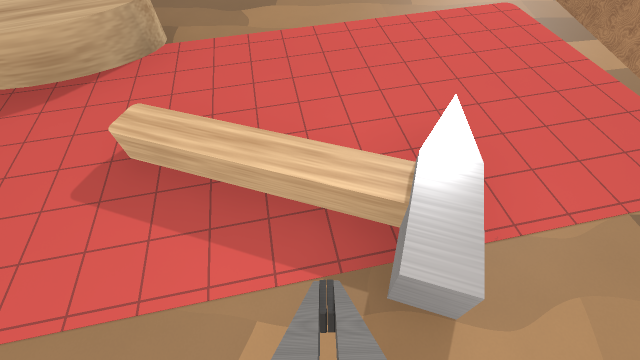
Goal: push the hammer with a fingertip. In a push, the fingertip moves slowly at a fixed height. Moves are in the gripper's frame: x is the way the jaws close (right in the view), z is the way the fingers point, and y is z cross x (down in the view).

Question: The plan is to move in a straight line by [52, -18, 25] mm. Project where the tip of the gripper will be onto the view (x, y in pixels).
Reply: [448, 212]

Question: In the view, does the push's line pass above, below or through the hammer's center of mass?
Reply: Below it

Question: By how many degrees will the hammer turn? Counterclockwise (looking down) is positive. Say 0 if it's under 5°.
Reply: 32

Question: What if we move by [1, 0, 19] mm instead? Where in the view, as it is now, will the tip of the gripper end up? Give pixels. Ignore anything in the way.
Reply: [327, 259]

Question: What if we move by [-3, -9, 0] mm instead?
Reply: [317, 267]
